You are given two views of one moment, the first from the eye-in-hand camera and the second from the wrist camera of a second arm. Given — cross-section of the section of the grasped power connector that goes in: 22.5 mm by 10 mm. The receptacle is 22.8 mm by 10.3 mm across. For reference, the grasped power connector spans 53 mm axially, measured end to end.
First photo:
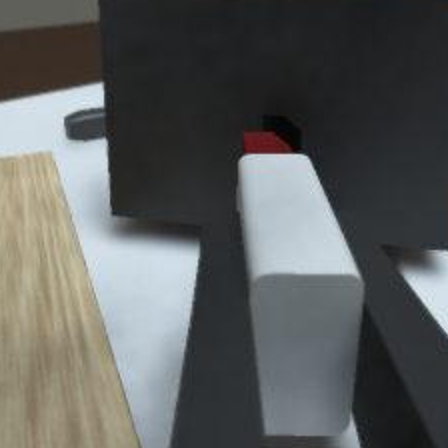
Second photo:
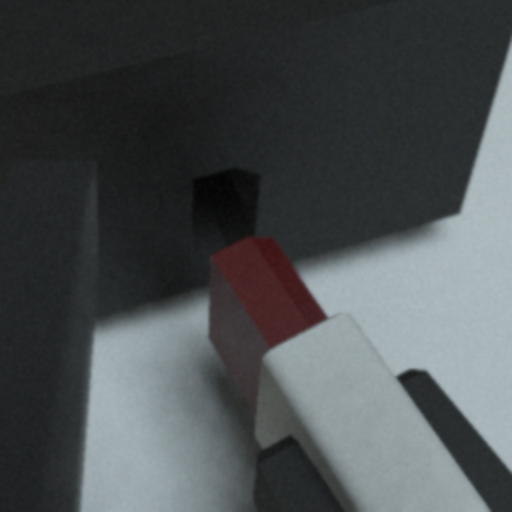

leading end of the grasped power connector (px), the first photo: (265, 180)
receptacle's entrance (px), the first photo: (277, 161)
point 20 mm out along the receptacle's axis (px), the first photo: (269, 199)
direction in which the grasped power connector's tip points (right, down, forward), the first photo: [0.01, -0.32, 0.95]
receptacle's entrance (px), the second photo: (225, 214)
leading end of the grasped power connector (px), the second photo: (239, 281)
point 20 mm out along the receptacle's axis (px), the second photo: (274, 334)
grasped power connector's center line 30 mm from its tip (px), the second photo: (361, 470)
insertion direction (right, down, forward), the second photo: [-0.29, -0.67, 0.68]
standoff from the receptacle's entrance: 11.0 mm
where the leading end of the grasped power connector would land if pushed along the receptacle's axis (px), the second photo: (213, 217)
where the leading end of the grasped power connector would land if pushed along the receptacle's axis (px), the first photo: (270, 161)
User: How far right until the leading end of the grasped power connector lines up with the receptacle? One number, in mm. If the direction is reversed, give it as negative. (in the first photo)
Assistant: +1.7
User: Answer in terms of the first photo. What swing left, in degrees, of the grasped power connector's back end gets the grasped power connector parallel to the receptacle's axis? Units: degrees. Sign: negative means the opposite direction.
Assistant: +11
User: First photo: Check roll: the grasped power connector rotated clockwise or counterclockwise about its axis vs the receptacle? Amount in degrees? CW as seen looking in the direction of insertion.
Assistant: counterclockwise, 1°
